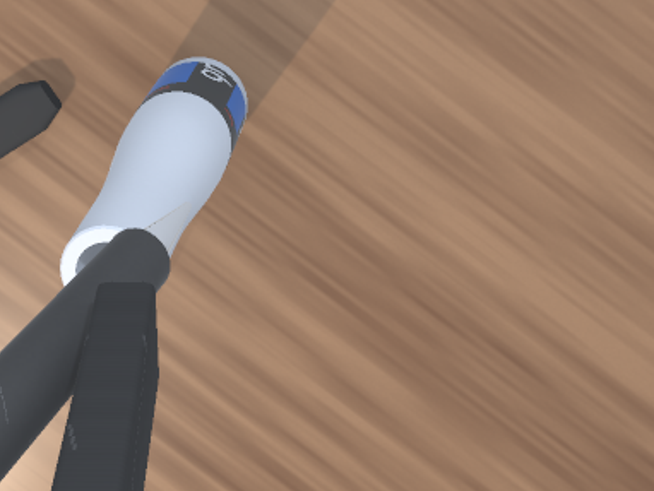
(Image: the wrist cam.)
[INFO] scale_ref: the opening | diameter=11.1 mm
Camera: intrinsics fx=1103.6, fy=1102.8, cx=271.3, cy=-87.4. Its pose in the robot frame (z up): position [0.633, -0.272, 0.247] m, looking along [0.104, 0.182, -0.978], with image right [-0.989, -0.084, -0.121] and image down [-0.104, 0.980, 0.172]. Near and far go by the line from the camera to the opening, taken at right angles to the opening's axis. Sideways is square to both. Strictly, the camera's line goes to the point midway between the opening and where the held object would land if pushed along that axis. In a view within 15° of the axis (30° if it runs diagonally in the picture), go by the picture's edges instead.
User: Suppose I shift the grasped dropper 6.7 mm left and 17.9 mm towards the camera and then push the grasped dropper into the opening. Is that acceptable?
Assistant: No. That move goes the wrong way. Swing the grasped dropper's back end 10.0° right and 6.7° towards the camera, pivoting on its tip. Shift the grasped dropper 6.7 mm left and 17.9 mm away from the camera. Then slide it straight in.
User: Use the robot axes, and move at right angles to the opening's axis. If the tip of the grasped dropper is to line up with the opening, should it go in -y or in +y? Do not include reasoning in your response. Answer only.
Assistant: +y
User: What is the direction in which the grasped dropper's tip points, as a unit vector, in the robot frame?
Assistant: [-0.20, -0.04, -0.98]
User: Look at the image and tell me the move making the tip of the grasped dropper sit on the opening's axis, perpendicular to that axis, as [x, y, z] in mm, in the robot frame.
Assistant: [12.6, 14.4, 0.0]
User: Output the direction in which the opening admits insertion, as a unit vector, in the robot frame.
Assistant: [0.00, 0.00, -1.00]
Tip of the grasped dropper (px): (187, 205)
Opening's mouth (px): (108, 273)
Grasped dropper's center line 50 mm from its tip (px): (21, 390)
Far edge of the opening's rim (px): (94, 300)
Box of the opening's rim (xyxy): [75, 242, 140, 304]
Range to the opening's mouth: 19.3 cm
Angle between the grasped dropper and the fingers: 20.4°
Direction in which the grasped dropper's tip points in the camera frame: [0.32, -0.19, 0.93]
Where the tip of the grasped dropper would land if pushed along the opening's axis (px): (189, 202)
